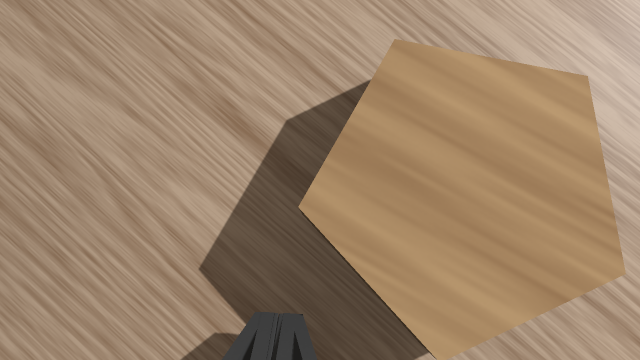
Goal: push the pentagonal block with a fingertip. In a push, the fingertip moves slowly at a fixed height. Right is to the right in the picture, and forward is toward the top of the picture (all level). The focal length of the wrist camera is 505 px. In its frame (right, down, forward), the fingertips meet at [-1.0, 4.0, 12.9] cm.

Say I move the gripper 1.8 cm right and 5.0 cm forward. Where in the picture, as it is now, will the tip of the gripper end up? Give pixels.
[349, 145]

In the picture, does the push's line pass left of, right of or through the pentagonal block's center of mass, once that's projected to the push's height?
Left of it

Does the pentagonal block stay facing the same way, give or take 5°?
No

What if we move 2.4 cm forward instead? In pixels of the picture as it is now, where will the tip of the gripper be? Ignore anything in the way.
[279, 243]
